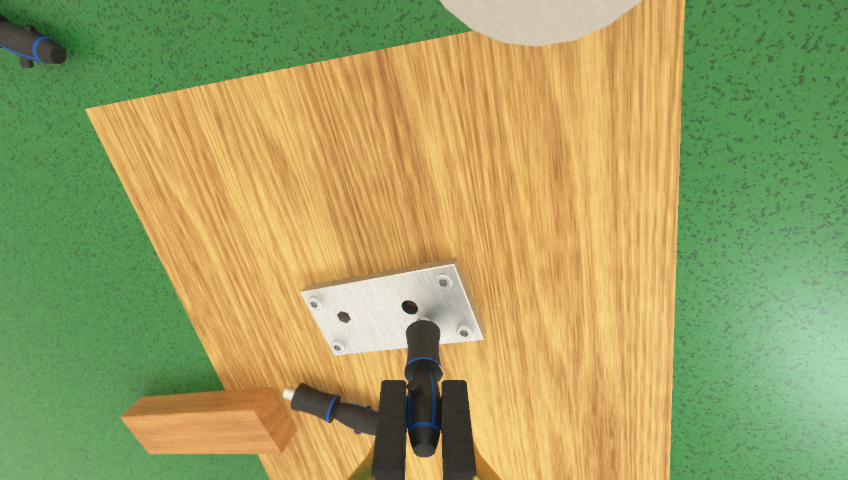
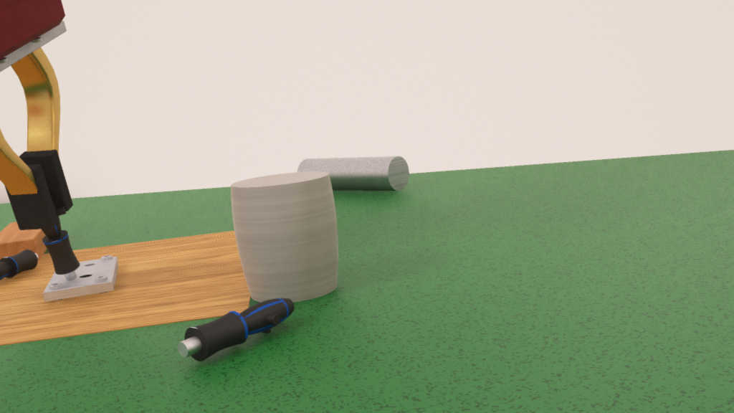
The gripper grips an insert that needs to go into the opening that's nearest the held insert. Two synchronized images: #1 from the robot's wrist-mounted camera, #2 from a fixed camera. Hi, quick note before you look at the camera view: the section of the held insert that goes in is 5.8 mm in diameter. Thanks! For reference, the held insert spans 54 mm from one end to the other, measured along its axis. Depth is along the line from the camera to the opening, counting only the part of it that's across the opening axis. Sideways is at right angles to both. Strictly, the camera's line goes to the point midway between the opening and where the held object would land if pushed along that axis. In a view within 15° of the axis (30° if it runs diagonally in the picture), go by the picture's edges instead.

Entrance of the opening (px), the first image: (409, 307)
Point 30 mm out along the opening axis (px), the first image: (379, 361)
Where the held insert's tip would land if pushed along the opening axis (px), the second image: (71, 279)
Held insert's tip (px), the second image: (71, 277)
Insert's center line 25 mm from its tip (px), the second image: (55, 236)

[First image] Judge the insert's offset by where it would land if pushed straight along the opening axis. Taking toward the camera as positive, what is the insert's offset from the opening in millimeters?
-3 mm

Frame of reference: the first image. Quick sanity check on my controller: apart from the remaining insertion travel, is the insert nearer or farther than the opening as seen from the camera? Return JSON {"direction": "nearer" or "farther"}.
{"direction": "farther"}
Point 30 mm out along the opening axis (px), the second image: (76, 220)
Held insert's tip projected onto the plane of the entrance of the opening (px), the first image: (423, 320)
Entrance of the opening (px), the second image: (85, 276)
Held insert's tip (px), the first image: (423, 322)

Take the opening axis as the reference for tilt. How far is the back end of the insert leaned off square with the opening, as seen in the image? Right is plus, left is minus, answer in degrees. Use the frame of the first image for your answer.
17°

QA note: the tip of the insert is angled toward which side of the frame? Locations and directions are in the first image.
Left

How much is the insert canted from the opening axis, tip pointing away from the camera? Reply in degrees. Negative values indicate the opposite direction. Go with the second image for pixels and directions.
15

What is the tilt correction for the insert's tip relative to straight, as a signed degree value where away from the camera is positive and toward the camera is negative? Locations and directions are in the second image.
-15°
